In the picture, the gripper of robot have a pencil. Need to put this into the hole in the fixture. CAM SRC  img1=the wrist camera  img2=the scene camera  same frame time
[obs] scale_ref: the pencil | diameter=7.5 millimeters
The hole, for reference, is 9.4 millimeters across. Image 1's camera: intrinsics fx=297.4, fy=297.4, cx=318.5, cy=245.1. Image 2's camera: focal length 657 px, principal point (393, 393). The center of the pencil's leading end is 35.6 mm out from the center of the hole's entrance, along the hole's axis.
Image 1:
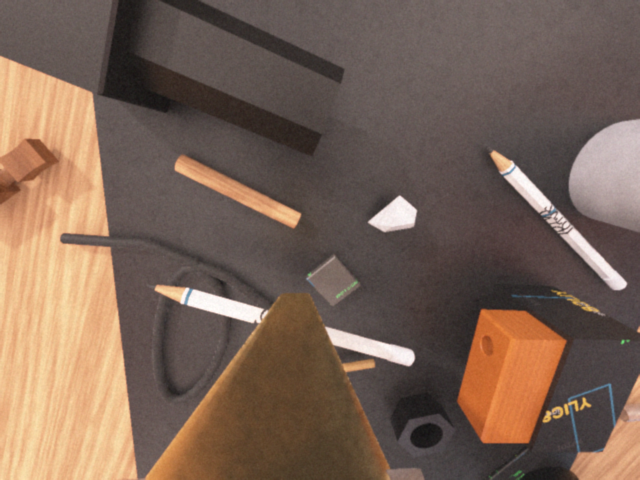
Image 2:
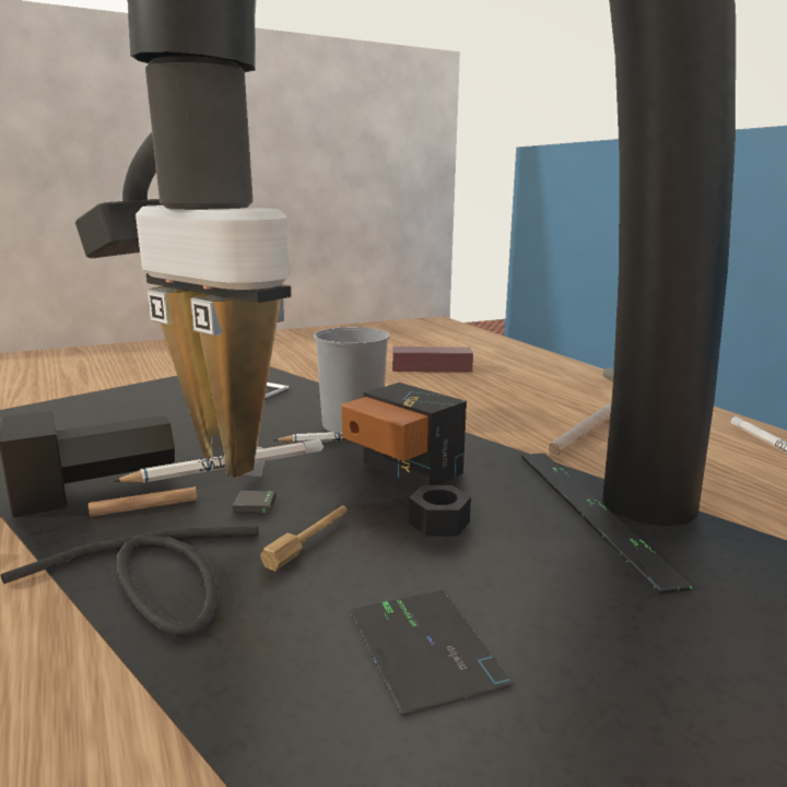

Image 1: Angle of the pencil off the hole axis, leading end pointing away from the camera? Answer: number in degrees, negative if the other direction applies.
10.8
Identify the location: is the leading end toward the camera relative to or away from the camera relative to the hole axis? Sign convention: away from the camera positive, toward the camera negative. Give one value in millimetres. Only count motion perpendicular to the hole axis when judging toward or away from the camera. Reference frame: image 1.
5.0
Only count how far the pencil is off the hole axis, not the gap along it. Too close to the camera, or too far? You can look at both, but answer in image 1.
Too far.
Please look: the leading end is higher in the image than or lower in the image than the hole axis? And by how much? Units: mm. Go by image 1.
Lower, 6.5 mm
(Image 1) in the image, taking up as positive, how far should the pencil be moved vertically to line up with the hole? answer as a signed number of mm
+6.5 mm
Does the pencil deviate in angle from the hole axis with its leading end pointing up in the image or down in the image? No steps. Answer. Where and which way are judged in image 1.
Down
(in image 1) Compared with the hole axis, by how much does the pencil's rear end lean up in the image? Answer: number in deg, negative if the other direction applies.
12.5
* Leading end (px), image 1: (411, 358)
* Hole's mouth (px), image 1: (486, 345)
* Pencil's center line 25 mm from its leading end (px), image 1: (363, 345)
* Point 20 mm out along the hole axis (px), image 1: (446, 344)
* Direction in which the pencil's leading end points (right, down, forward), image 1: [0.94, 0.31, 0.17]
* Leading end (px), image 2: (321, 445)
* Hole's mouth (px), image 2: (353, 427)
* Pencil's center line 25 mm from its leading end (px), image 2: (283, 451)
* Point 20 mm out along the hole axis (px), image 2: (331, 435)
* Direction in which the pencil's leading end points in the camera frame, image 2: [0.87, -0.12, 0.48]
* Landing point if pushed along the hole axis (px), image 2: (362, 431)
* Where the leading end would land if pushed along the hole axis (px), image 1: (482, 359)
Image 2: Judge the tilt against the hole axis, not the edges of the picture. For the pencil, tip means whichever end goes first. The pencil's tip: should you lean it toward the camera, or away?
away
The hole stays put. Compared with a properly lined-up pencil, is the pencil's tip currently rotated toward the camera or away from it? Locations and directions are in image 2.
The tip is rotated 14.2° toward the camera.
